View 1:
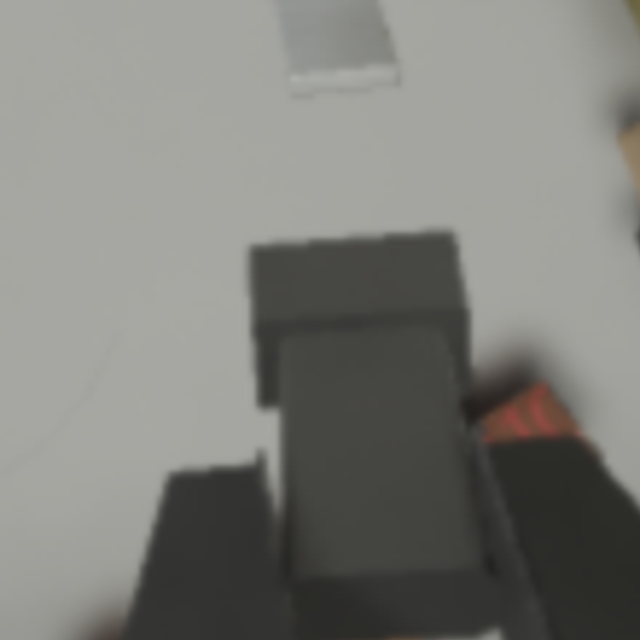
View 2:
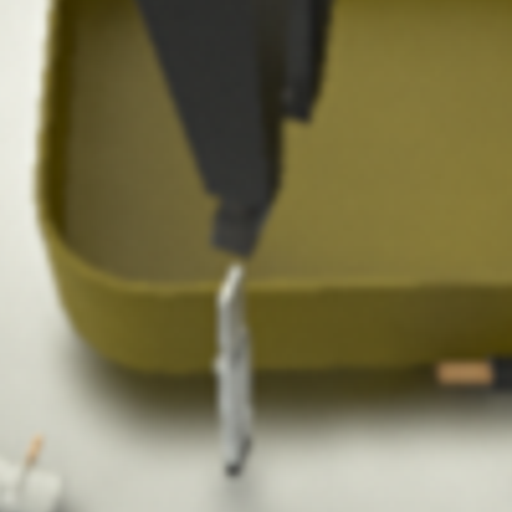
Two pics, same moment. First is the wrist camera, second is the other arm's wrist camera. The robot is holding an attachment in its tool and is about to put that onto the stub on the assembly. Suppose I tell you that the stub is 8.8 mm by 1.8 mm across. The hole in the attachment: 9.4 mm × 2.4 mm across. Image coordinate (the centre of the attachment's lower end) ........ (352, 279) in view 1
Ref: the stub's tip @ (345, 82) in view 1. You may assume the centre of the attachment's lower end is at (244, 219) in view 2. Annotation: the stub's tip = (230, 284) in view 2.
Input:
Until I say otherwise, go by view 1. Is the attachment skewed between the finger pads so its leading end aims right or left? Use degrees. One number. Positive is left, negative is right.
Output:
-3
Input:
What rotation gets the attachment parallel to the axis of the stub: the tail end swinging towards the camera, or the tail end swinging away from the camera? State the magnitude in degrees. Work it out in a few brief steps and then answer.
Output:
If it were straight, the attachment would be seen about 27° from end-on
It's seen about 33° from end-on
Its tail end leans 33 - 27 = 6° away from the camera, so its leading end points towards the camera
Answer: towards, 6°
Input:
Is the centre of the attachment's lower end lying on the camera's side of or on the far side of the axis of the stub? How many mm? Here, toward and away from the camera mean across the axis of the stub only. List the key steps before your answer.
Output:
View 1: leading end at (352, 279), stub at (345, 82)
View 2: leading end at (244, 219), stub at (230, 284)
Let g be the gap along the axis, d the offset away from view 1's camera, and s the offset to the right in view 1
s ≈ -2.8 mm
In view 1 it looks 13.5 mm out along the axis: 0.38 g + 0.92 d + 0.02 s = 13.5
In view 2 it looks 10.9 mm out along the axis: 0.52 g - 0.2 d + 0.83 s = 10.9
Solving: g = 26.8 mm, d = 3.7 mm
Answer: far side, 3.7 mm
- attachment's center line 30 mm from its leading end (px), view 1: (384, 549)
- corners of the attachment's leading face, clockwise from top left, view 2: (238, 179), (279, 193), (250, 261), (208, 246)
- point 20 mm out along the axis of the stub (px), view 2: (228, 225)
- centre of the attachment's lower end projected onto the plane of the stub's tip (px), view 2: (245, 299)
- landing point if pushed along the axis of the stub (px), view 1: (320, 131)
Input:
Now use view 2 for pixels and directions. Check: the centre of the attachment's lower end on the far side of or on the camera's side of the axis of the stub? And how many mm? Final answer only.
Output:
camera's side, 3.5 mm
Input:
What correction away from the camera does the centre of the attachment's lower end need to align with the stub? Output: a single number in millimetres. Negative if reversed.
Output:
3.5
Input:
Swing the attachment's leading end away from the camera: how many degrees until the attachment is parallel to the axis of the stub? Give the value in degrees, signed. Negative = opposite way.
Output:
-5
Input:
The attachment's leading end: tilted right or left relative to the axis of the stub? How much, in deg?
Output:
left, 5°
